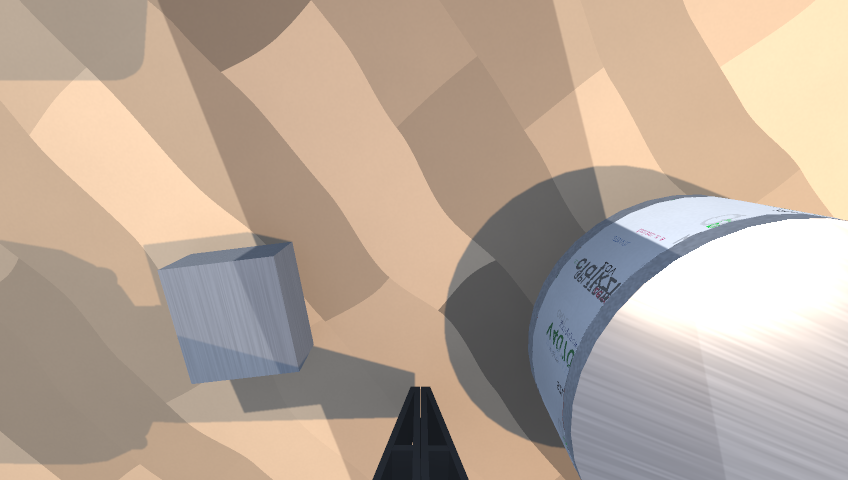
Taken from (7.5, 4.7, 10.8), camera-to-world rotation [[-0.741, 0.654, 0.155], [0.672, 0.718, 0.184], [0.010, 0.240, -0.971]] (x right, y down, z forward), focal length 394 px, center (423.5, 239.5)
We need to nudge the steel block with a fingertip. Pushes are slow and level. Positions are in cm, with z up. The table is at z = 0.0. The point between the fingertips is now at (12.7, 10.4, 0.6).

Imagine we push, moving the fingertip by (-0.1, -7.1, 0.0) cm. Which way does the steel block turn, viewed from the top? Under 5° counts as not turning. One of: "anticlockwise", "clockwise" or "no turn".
anticlockwise

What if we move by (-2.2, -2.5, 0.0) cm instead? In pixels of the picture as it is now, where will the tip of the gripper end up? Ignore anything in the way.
(416, 306)

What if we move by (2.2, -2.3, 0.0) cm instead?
(313, 405)

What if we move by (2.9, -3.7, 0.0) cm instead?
(259, 386)

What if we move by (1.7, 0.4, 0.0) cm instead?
(387, 449)
